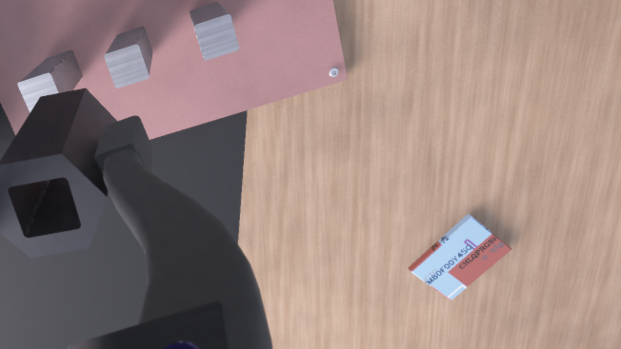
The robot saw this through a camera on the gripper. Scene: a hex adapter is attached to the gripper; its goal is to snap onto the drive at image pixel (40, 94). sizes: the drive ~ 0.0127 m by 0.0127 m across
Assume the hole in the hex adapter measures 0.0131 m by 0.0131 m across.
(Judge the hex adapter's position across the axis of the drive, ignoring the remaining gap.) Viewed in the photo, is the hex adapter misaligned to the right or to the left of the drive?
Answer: Right

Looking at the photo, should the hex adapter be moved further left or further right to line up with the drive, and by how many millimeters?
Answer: Further left, 16.7 mm

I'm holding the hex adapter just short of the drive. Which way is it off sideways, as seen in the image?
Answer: Right.

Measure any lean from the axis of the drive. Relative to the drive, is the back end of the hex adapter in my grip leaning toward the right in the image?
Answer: Yes

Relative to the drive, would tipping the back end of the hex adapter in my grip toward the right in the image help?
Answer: No

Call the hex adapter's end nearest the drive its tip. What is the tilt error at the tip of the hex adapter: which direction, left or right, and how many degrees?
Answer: Left, 3°

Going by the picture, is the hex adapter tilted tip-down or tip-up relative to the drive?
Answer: tip-up

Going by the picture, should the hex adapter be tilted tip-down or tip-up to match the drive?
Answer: tip-down

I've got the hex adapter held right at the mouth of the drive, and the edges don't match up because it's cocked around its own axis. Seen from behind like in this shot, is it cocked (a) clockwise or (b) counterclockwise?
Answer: a

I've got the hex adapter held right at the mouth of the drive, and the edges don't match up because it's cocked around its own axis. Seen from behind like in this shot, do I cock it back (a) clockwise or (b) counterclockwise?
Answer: b

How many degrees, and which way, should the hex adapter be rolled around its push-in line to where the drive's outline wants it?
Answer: 7° counterclockwise.

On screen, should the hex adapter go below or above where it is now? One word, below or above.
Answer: above

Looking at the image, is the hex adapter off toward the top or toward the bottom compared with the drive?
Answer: It's off toward the bottom of the image.

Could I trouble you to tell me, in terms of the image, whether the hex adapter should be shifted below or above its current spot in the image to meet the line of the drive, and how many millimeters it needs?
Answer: Above, 2.9 mm
